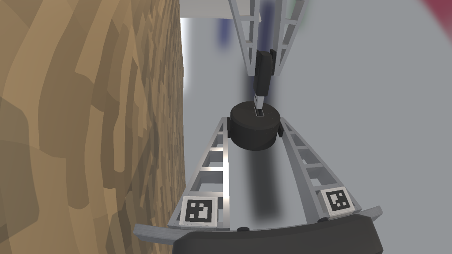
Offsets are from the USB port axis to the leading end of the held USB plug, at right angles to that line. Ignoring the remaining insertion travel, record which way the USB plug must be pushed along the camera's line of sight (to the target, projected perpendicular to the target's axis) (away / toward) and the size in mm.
Toward, 5.5 mm
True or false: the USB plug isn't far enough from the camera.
False
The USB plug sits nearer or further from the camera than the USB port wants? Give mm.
Further, 5.5 mm.
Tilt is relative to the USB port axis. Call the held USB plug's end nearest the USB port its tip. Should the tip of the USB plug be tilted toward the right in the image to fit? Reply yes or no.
yes
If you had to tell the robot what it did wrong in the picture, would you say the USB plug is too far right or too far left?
I'd say it's too far left.
